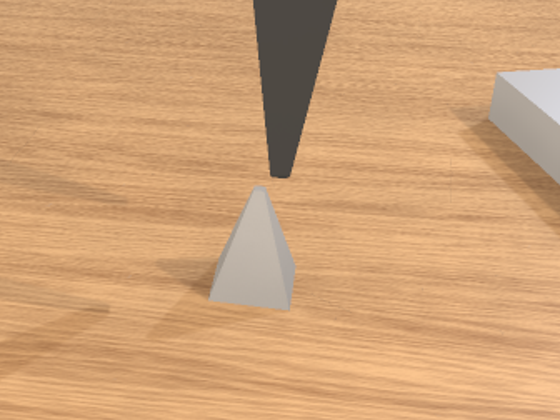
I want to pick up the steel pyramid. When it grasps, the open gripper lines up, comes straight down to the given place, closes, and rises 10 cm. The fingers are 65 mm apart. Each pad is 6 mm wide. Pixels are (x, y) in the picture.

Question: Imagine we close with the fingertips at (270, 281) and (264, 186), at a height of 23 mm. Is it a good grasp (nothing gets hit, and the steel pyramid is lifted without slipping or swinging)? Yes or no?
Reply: Yes
